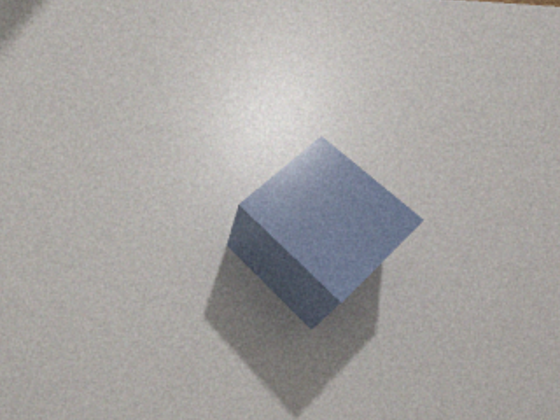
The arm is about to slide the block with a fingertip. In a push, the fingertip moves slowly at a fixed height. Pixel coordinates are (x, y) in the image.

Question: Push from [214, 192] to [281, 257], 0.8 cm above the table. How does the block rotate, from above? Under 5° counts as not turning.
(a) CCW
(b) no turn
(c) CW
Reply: a
